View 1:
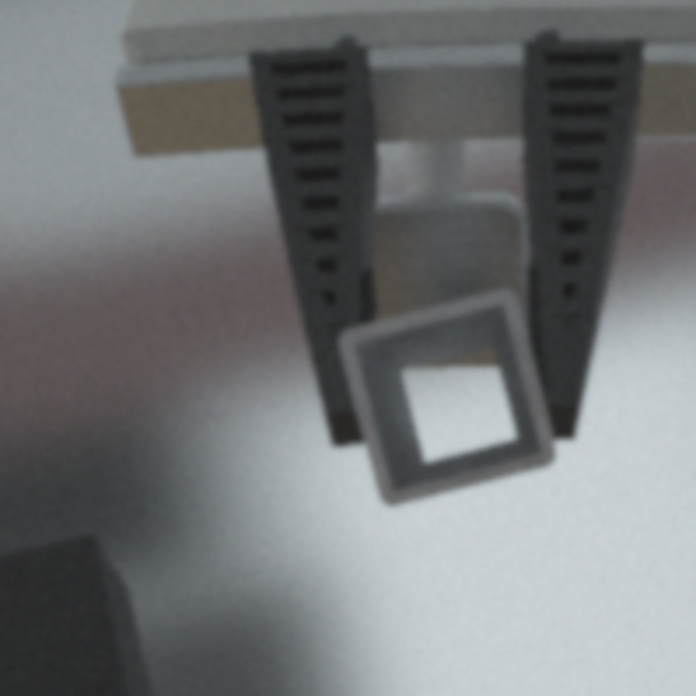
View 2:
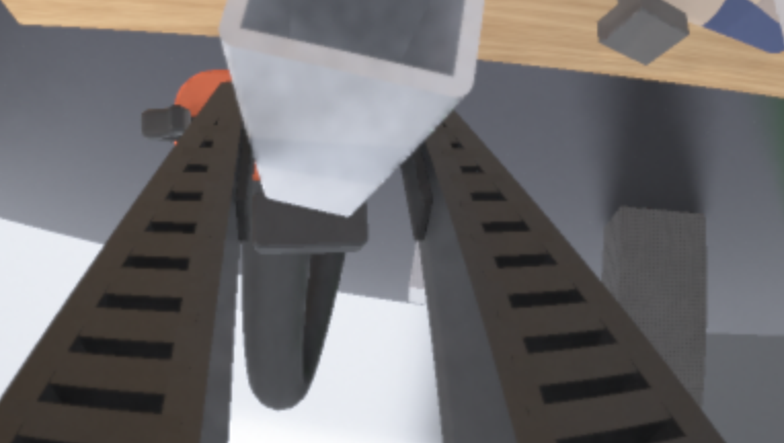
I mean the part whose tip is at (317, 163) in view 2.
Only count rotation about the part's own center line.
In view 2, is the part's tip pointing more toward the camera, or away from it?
away

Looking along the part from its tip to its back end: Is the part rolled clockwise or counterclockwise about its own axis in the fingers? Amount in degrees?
counterclockwise, 13 deg

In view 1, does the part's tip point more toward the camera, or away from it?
toward
